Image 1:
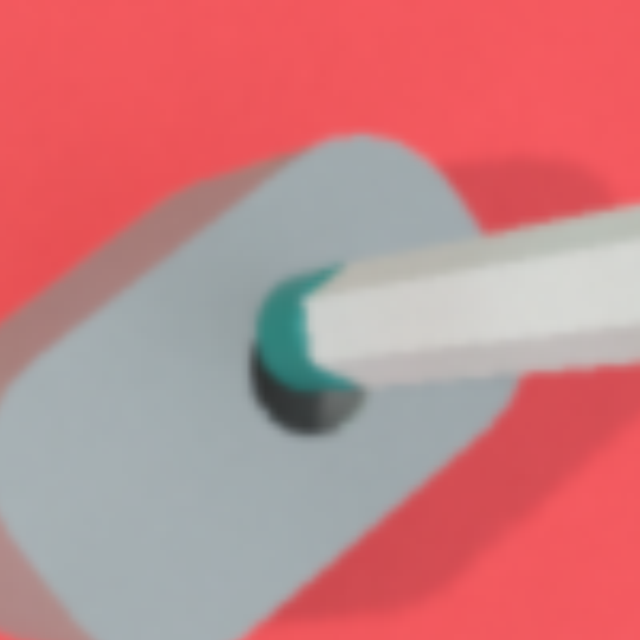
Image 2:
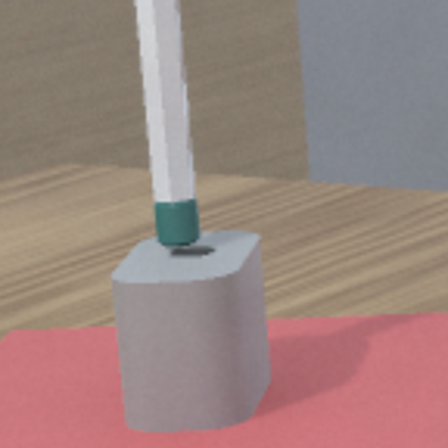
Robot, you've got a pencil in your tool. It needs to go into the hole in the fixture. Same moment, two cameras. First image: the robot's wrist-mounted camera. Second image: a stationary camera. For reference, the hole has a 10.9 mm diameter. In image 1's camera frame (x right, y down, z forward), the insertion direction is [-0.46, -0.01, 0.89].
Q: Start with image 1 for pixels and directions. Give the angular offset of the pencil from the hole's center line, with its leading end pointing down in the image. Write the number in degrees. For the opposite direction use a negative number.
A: 0
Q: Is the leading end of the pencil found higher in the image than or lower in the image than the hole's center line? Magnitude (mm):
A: Higher, 3.2 mm
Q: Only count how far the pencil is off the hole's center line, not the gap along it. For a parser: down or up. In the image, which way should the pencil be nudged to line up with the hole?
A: down
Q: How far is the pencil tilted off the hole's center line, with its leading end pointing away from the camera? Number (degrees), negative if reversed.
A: 0
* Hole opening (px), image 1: [311, 370]
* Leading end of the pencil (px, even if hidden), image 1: [307, 333]
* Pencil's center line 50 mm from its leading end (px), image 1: [599, 290]
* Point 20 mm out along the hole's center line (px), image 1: [411, 359]
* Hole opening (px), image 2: [192, 251]
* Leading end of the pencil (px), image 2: [179, 243]
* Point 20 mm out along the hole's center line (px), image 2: [184, 164]
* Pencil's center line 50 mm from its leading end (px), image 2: [159, 23]
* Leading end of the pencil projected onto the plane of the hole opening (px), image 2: [179, 251]
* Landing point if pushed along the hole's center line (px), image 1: [299, 334]
